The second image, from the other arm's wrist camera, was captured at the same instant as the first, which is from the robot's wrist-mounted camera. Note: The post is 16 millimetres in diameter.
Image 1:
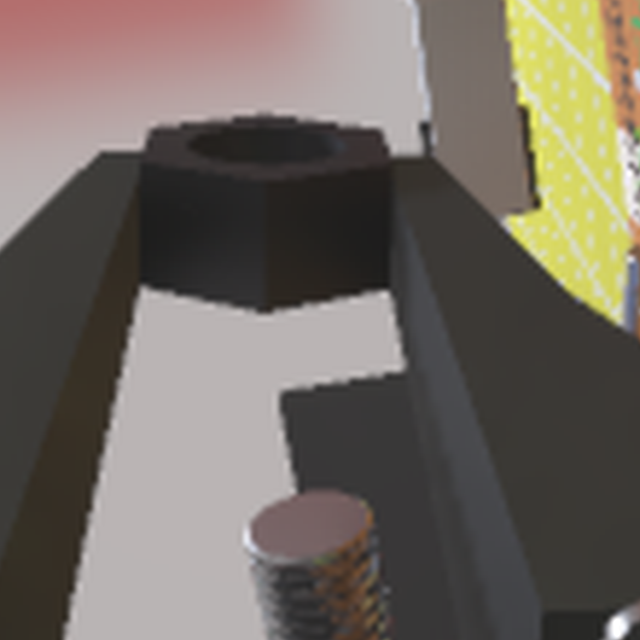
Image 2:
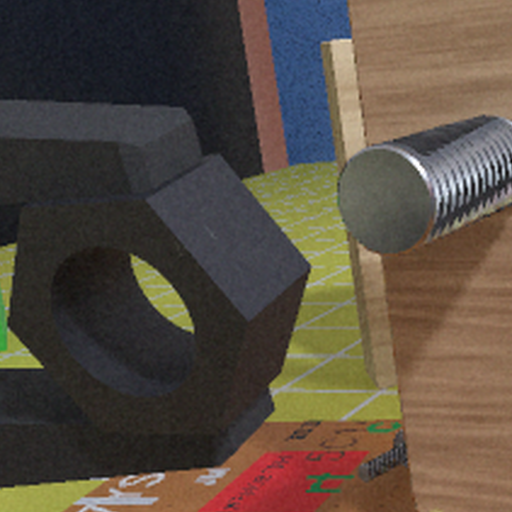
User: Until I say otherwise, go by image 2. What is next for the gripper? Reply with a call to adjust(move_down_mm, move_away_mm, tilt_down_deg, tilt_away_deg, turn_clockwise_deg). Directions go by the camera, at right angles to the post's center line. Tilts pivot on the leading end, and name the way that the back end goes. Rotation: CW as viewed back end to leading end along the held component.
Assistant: adjust(0.1, -4.5, -11, 1, 0)
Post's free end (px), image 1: (307, 523)
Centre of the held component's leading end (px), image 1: (265, 267)
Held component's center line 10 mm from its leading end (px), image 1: (266, 177)
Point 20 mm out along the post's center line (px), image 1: (278, 376)
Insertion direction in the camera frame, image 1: [0.17, 0.93, 0.31]
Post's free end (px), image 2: (383, 201)
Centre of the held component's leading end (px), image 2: (195, 269)
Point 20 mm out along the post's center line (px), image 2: (302, 231)
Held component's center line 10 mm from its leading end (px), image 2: (143, 308)
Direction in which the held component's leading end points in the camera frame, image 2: [0.30, -0.43, 0.85]
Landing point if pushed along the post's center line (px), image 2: (357, 210)
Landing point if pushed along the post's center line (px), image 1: (318, 541)
